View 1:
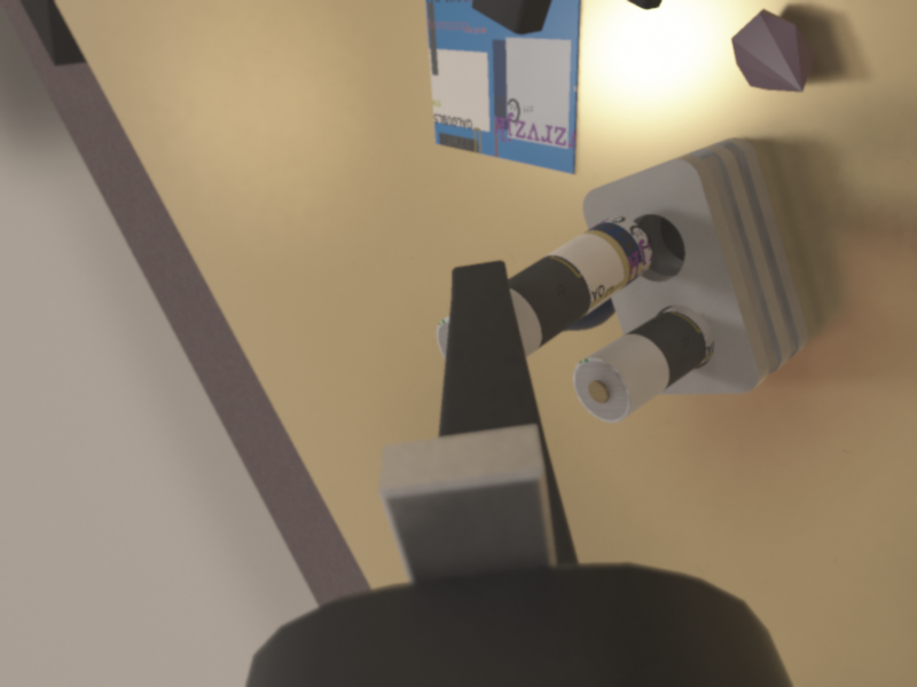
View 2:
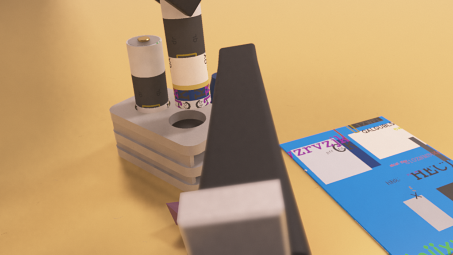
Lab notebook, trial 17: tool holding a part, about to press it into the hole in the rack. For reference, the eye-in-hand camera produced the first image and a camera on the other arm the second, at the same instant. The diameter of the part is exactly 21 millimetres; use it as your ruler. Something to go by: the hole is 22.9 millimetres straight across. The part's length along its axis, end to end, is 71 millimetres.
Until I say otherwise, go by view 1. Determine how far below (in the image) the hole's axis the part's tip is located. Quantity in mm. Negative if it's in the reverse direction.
-5

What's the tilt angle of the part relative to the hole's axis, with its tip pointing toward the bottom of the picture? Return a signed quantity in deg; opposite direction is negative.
-6

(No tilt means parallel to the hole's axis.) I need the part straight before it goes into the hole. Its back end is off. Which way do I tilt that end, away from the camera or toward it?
Toward the camera.

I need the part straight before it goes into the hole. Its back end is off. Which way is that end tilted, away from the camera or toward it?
Away from the camera.

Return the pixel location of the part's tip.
(623, 247)

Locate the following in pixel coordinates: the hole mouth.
(653, 248)

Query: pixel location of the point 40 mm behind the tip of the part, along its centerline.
(538, 303)

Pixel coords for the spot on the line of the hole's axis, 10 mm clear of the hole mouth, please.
(635, 257)

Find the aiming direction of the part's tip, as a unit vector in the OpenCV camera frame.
[0.73, -0.48, 0.49]

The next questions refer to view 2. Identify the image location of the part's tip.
(193, 103)

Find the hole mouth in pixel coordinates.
(187, 118)

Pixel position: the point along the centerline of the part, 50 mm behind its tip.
(182, 16)

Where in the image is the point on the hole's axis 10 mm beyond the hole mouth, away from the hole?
(186, 104)

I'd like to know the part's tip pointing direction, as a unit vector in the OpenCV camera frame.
[0.09, 0.91, 0.41]

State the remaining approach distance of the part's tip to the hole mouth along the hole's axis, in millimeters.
11 mm

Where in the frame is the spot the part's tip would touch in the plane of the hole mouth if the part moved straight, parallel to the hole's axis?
(194, 119)

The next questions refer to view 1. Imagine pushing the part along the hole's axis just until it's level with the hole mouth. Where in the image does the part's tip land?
(645, 236)

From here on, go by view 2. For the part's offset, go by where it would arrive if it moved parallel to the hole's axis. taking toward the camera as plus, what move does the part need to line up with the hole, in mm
-2 mm

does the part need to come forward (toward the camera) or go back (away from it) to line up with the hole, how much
back, 2 mm

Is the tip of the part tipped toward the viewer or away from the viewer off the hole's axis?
toward

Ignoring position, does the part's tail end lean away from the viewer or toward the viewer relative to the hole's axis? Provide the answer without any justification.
away
